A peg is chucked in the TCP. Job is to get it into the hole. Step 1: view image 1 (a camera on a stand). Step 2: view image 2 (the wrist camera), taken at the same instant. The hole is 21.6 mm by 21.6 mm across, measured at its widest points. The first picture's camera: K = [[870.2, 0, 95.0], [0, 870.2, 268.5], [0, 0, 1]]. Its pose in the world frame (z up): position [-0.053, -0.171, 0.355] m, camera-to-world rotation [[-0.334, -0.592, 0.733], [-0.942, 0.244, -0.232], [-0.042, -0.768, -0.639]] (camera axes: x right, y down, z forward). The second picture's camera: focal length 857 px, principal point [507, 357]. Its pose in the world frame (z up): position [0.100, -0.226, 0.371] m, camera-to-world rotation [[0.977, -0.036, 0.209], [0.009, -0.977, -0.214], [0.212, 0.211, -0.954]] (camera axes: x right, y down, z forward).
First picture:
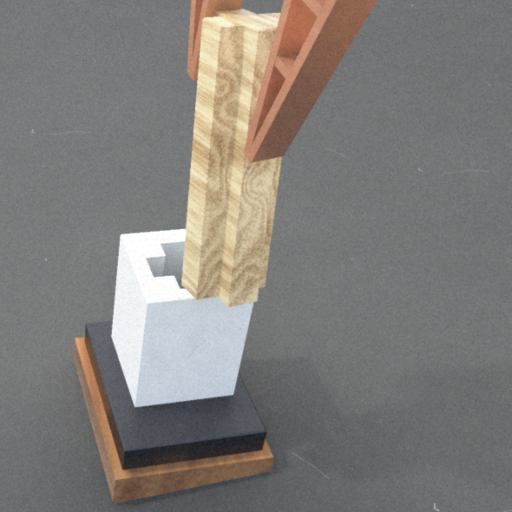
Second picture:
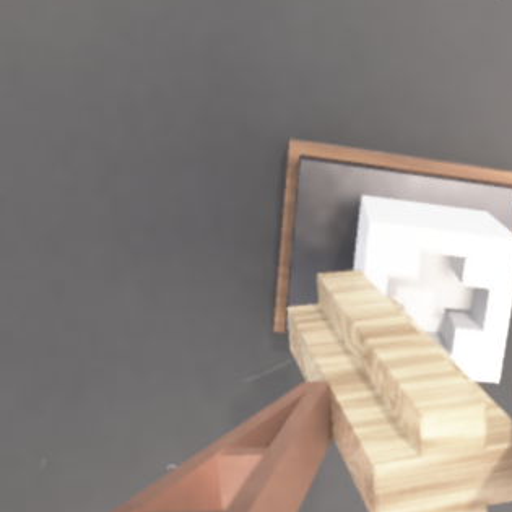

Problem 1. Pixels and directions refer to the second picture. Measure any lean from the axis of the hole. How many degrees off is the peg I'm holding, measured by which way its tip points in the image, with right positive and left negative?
-10°

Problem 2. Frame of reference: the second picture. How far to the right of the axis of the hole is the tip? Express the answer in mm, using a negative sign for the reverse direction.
-19.4

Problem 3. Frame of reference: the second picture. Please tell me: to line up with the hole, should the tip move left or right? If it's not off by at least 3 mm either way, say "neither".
Right

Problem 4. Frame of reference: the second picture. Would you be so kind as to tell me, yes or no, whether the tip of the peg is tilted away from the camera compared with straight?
No

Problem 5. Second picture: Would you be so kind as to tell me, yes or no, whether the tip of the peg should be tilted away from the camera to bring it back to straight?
Yes

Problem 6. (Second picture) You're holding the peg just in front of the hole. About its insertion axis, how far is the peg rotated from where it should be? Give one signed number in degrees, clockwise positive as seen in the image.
-9°

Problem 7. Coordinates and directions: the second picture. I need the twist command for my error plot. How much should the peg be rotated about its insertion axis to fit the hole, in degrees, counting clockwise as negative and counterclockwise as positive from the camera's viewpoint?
-9°

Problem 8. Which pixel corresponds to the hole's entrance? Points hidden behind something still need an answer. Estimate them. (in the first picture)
[186, 261]

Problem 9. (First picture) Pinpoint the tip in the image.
[222, 287]

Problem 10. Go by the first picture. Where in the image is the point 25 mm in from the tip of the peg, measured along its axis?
[232, 201]

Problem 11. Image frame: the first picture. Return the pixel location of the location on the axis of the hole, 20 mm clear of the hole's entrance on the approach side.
[194, 204]

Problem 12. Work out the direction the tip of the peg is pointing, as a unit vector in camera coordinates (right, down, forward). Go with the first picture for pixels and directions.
[-0.02, 0.88, 0.47]

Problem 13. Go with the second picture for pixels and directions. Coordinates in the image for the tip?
[341, 321]

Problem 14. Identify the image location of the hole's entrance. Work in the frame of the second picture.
[437, 306]

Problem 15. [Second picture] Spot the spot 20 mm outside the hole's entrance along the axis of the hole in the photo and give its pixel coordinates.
[450, 333]

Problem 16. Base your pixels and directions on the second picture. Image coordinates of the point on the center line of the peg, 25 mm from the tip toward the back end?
[371, 363]

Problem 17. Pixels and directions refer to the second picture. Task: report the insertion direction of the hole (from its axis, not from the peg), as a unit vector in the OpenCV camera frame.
[-0.20, -0.30, 0.93]

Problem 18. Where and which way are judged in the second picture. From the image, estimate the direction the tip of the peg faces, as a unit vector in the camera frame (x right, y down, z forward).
[-0.37, -0.32, 0.87]

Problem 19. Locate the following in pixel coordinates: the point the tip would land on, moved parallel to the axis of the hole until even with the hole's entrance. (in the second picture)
[341, 314]

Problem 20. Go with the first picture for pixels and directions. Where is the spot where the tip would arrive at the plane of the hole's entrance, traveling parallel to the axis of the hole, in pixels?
[219, 304]

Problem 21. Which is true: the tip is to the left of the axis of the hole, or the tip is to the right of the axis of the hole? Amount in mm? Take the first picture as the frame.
11.2 mm right

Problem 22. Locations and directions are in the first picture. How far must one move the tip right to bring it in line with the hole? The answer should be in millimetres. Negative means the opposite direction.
-11.2

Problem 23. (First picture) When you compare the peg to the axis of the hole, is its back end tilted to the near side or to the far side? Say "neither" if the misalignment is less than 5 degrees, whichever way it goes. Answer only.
Far side

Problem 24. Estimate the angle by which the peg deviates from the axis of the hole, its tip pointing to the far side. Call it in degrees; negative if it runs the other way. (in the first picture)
-10
